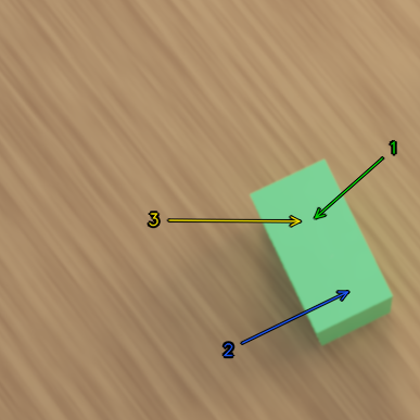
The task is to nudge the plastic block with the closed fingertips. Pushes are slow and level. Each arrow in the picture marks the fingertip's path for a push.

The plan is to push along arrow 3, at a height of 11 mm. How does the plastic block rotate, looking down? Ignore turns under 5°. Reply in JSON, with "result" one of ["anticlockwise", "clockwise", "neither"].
{"result": "clockwise"}
